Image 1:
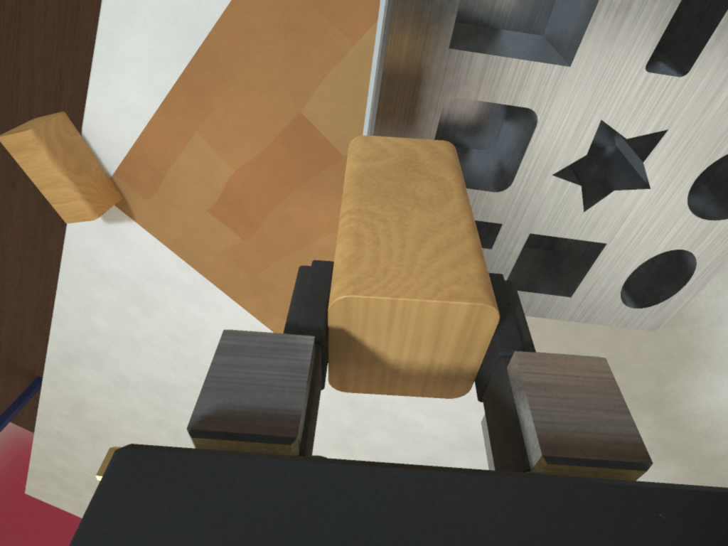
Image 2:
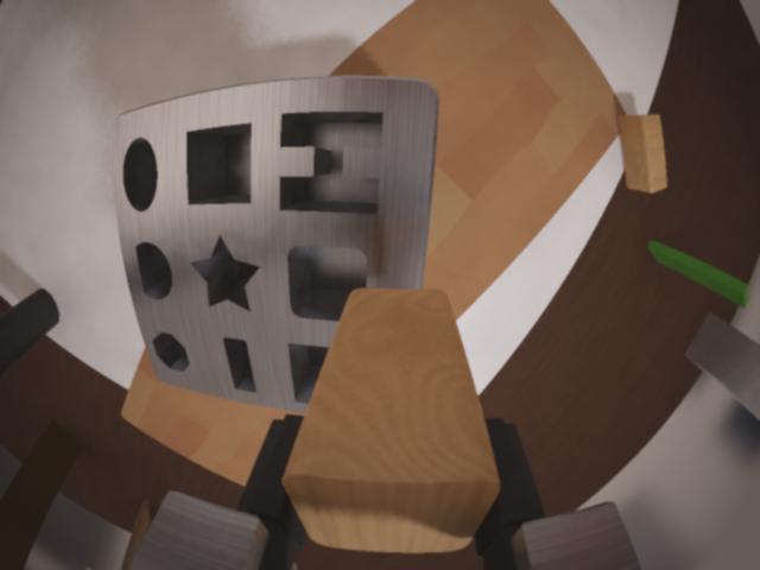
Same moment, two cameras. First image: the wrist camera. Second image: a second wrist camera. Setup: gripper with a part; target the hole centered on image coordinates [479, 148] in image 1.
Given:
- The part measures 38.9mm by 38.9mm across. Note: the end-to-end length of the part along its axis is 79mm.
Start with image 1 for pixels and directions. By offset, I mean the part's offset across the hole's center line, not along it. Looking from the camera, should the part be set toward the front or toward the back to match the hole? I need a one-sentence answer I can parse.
It should be set toward the back.

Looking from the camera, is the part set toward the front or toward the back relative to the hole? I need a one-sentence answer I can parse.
It is set toward the front.

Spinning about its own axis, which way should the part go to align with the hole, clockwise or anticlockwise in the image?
It should go clockwise.

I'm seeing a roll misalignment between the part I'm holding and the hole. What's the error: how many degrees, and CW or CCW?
4° CCW

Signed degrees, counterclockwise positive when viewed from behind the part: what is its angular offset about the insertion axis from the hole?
+4

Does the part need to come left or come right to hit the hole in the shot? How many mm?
Right, 35.0 mm
